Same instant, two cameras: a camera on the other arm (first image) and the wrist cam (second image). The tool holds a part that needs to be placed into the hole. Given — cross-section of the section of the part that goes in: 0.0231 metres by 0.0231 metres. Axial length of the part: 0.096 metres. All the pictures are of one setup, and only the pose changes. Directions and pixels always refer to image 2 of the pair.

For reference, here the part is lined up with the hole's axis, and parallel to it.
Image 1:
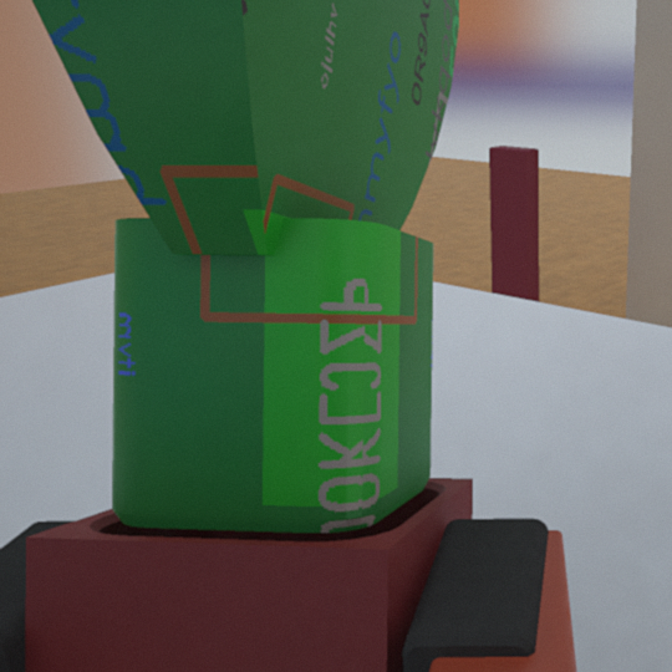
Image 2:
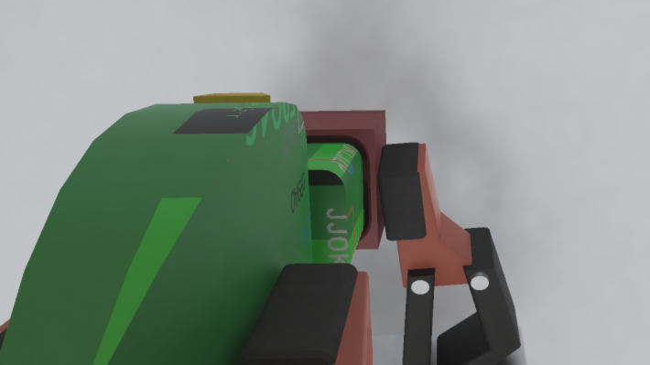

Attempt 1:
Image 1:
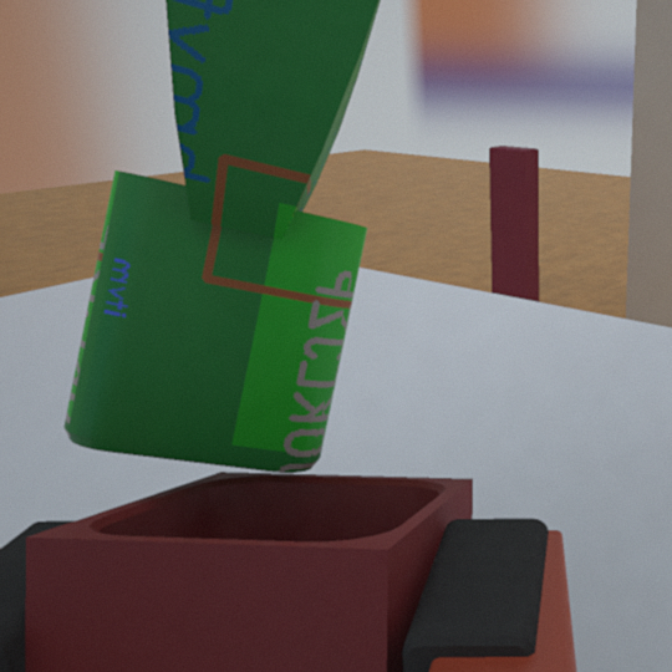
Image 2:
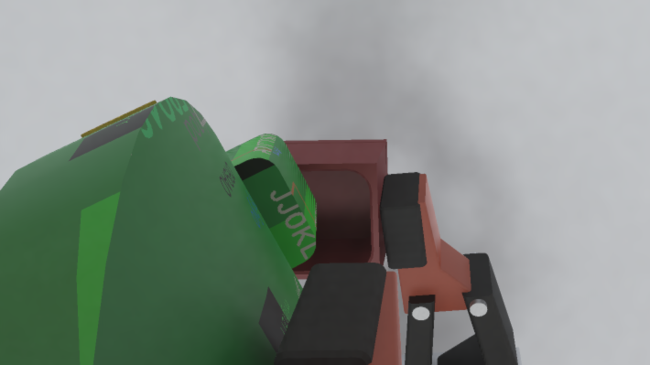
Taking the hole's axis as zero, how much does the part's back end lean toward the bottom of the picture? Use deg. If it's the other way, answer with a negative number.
0

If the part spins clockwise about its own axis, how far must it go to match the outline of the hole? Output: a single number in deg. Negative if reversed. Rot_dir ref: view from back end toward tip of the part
24

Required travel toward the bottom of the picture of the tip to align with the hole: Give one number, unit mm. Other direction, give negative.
8.9

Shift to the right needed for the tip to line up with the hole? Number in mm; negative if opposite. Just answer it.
13.5
